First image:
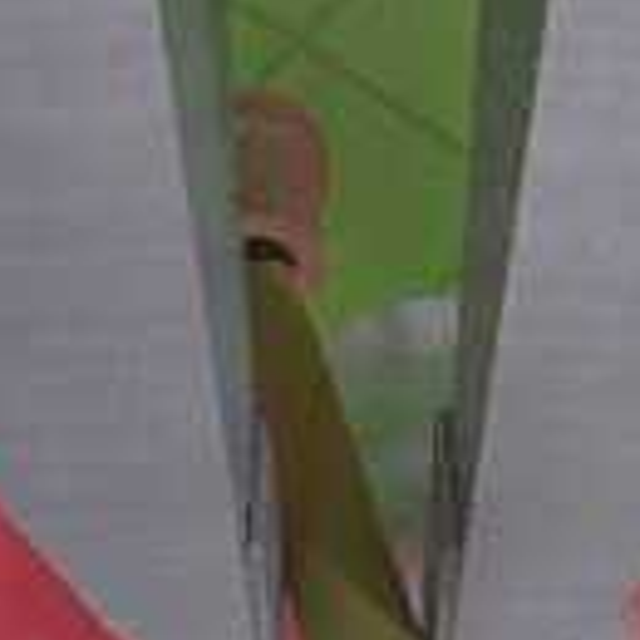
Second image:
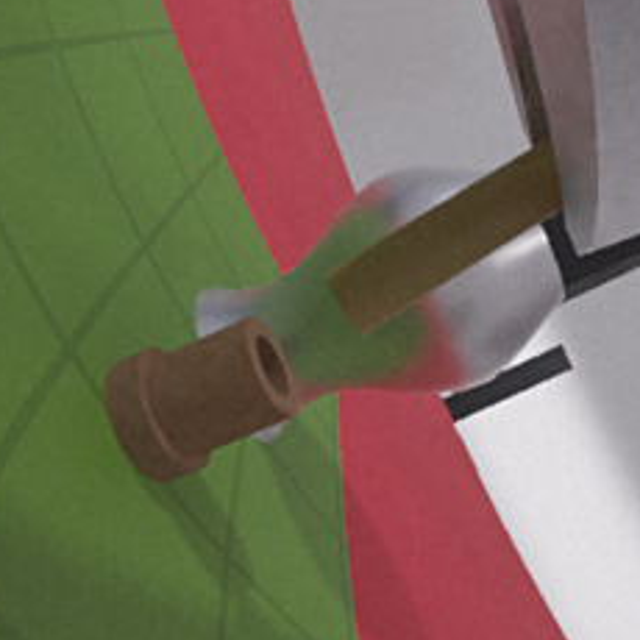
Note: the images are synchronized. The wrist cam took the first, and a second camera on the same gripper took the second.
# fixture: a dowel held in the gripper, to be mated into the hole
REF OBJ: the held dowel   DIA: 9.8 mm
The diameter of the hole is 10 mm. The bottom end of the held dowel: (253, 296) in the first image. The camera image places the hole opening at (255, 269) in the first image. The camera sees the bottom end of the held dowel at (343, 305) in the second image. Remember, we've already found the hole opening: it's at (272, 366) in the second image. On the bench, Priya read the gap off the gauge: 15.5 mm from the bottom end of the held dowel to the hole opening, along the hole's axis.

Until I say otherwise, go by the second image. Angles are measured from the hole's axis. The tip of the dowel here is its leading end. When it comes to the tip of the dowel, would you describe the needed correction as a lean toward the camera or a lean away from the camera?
Away
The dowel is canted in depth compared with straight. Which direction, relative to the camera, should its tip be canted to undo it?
Away from the camera
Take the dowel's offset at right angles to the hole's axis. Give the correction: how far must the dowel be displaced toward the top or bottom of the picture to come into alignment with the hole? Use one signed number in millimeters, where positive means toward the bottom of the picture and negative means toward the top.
+3.8 mm
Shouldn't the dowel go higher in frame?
No
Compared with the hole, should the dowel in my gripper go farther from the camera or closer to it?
It should go farther from the camera.
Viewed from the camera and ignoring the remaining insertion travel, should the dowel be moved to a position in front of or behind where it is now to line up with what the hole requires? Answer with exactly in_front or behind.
behind
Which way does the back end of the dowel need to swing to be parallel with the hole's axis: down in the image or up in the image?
down
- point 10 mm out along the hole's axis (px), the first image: (258, 324)
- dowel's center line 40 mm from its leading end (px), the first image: (349, 603)
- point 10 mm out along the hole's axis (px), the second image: (330, 341)
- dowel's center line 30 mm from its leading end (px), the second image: (526, 191)
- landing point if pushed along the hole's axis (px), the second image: (246, 348)
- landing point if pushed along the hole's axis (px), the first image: (250, 210)
